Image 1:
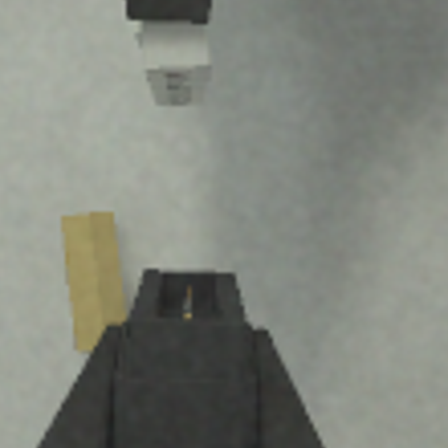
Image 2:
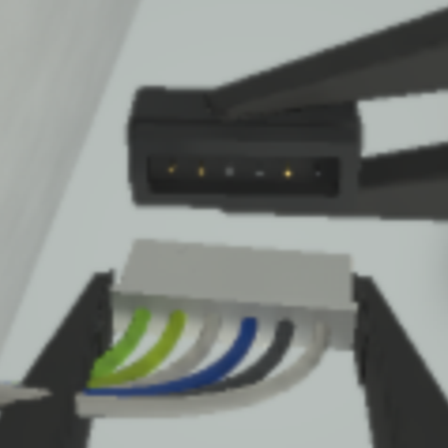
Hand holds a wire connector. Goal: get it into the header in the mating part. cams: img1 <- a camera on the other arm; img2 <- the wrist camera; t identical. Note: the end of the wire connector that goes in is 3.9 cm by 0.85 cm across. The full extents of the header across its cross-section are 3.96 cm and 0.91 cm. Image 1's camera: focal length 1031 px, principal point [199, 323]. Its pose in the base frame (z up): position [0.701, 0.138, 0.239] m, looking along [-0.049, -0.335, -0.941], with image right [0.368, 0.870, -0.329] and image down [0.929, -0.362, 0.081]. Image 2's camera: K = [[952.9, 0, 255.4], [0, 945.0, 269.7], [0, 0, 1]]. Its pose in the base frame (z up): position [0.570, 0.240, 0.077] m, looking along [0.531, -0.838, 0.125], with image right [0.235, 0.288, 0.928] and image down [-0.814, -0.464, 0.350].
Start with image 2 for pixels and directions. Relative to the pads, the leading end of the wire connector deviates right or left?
Right
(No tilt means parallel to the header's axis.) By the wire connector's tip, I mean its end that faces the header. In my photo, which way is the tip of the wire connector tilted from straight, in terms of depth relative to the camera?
Toward the camera
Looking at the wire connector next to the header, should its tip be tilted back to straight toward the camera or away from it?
Its tip should be tilted back away from the camera.
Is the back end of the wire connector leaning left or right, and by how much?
Left, 6°
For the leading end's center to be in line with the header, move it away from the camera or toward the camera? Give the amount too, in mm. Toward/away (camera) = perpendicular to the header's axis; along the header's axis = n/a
2.4 mm toward
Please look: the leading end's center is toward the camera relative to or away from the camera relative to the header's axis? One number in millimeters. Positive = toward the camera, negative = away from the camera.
-2.4
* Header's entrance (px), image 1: [188, 293]
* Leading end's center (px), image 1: [179, 89]
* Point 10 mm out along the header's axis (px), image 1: [191, 227]
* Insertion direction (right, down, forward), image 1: [-0.04, 0.98, 0.20]
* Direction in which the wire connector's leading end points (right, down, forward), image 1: [0.06, 0.99, 0.09]
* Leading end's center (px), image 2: [242, 264]
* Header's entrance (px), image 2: [244, 175]
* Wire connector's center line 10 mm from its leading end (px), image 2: [236, 299]
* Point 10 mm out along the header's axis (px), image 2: [244, 199]
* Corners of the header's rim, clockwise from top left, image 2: [146, 153], [343, 157], [340, 197], [148, 193]
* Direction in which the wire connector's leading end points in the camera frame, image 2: [0.10, -0.62, 0.78]
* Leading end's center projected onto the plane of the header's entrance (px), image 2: [242, 186]
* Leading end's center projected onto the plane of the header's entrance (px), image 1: [172, 292]
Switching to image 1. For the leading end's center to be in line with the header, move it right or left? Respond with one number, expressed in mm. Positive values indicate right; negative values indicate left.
2.4
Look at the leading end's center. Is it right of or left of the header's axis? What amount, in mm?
2.4 mm left
